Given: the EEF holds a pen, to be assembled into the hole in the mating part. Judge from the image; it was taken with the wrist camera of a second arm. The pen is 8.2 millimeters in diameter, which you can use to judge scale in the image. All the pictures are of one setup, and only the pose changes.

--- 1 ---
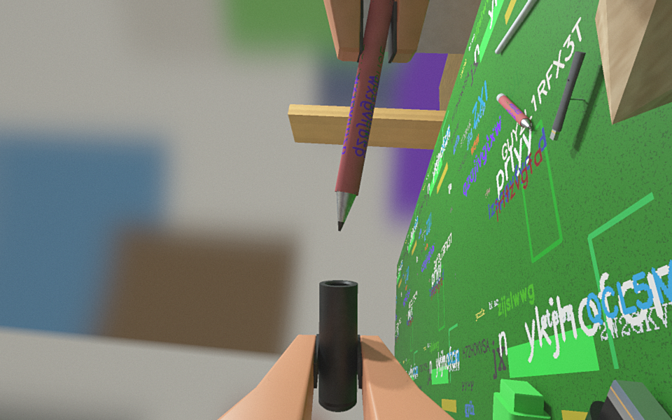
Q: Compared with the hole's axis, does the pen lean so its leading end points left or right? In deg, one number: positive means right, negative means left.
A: -10
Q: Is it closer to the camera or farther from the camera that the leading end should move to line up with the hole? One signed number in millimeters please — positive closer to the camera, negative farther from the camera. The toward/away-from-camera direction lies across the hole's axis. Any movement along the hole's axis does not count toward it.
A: -5.2

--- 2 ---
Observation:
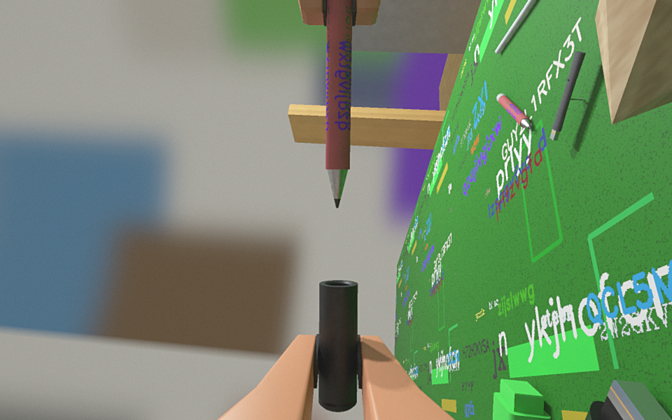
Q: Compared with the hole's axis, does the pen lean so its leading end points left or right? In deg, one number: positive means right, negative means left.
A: 0
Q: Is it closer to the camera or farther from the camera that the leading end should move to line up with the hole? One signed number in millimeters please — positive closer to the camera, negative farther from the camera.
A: -5.2

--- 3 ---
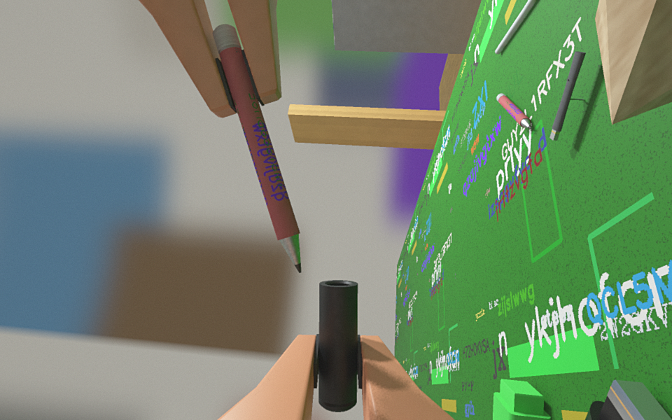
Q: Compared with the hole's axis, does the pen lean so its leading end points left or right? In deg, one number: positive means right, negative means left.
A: 18
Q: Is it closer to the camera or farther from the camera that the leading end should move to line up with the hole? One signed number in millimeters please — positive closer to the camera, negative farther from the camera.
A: -1.7

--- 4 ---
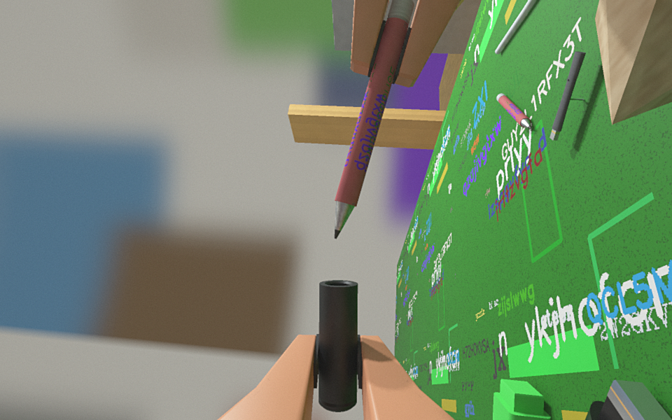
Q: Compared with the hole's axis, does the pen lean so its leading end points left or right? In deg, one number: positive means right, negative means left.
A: -16
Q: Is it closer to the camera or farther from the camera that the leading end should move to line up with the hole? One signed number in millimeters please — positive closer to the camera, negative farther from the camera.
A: 1.5

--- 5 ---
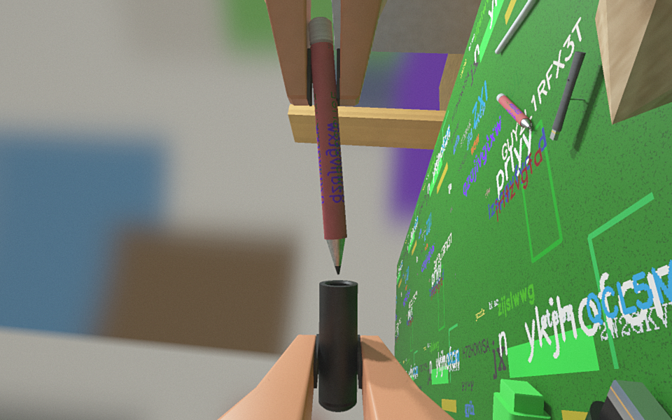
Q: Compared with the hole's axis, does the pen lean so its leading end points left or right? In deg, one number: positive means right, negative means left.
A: 5
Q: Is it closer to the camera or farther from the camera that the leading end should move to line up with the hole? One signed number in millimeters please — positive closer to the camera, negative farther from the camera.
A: 1.8

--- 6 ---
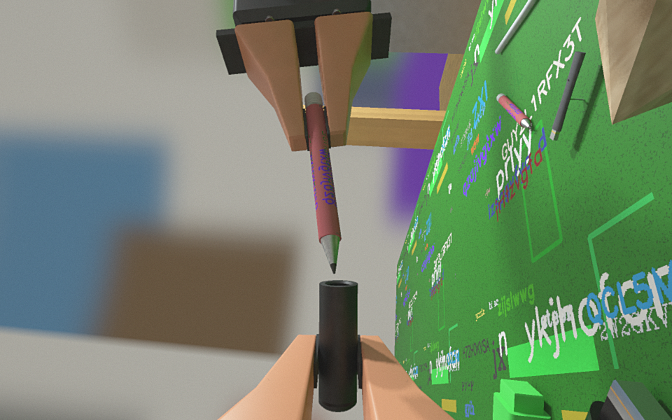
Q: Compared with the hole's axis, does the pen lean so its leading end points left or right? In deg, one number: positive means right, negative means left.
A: 7
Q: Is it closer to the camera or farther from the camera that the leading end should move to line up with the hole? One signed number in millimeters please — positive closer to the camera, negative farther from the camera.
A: -5.3
